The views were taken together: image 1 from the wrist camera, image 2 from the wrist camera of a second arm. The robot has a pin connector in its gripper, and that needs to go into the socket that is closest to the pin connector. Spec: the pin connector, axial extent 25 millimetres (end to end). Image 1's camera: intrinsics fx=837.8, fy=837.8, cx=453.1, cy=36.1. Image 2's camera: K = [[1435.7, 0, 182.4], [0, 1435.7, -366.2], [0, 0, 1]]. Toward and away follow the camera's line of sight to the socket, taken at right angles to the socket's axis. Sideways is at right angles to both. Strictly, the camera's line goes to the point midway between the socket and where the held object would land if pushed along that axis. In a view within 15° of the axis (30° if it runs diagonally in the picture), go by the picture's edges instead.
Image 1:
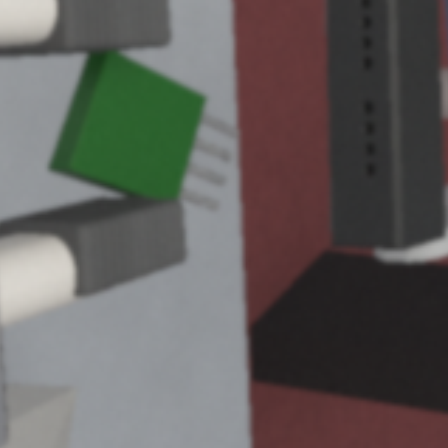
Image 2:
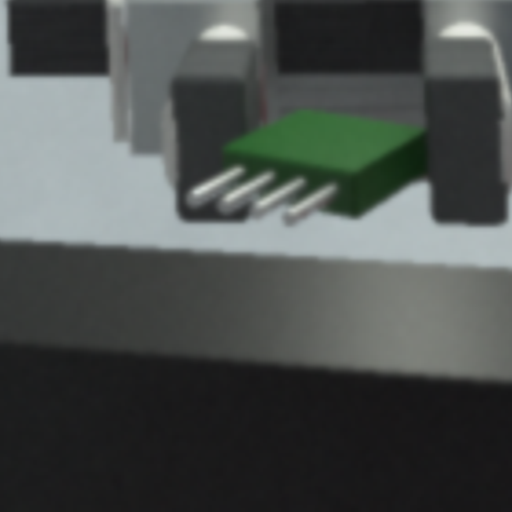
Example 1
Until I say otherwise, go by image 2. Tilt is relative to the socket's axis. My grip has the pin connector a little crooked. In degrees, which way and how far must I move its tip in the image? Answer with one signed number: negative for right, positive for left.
-19.5°

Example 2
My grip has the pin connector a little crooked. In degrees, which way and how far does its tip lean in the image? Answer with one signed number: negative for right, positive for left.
19.5°

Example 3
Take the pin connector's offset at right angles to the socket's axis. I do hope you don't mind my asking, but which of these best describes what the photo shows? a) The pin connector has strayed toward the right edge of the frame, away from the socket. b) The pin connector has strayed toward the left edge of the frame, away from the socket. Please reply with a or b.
b

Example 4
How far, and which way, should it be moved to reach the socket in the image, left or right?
0.8 mm right

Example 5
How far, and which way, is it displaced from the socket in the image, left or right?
0.8 mm left

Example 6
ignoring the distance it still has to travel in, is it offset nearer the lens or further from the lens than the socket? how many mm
further from the lens, 4.6 mm

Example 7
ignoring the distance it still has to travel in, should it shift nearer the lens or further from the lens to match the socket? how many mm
nearer the lens, 4.6 mm
